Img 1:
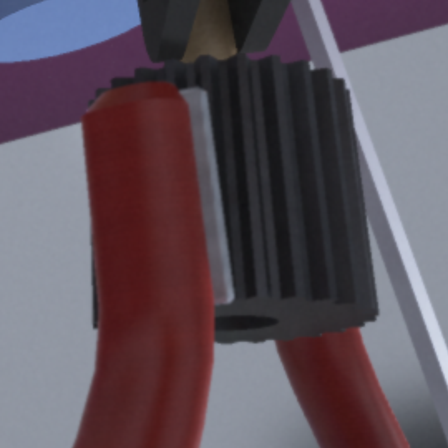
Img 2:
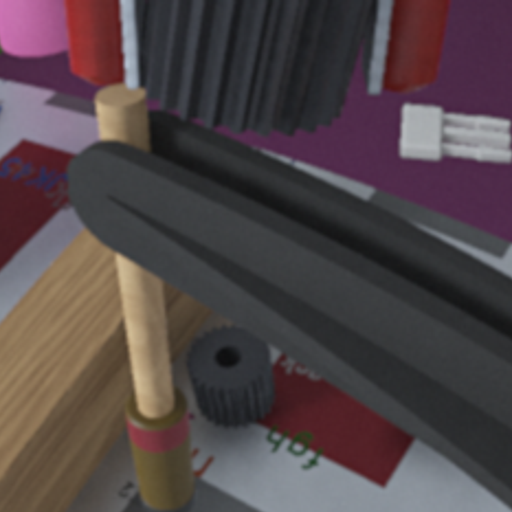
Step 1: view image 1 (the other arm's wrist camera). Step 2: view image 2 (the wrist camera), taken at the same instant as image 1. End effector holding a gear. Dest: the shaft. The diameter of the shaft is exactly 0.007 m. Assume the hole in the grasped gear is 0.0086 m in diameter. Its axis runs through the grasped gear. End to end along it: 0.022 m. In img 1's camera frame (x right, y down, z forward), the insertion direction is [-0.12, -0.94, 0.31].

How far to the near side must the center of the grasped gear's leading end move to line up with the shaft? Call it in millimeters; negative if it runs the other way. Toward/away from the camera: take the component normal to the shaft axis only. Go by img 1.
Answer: -18.1
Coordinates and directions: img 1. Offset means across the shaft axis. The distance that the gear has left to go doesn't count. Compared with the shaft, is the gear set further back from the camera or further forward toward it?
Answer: Further forward
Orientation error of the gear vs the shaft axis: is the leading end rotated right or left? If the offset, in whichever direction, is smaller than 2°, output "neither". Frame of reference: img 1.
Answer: right
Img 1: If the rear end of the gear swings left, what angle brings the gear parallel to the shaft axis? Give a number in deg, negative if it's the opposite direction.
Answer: -5
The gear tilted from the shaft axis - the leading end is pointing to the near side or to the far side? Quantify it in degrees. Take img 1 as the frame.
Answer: far side, 8°
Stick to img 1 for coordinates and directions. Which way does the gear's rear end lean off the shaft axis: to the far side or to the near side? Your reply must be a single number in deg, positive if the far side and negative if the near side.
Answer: -8
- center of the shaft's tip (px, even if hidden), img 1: [215, 102]
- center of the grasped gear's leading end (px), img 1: [216, 104]
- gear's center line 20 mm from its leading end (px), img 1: [231, 302]
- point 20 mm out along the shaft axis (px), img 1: [243, 271]
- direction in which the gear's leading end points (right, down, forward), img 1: [-0.01, -0.91, 0.42]
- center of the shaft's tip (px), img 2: [120, 94]
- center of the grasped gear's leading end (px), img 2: [241, 86]
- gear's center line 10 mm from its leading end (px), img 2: [254, 17]
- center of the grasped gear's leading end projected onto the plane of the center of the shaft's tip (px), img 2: [241, 115]
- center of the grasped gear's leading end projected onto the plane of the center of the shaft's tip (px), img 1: [210, 64]
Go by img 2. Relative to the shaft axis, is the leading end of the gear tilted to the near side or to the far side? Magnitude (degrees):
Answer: near side, 1°
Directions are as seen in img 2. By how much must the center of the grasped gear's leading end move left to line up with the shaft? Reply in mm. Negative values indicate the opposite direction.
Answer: 16.1
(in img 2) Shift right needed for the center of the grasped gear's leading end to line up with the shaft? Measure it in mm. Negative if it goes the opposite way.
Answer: -16.1
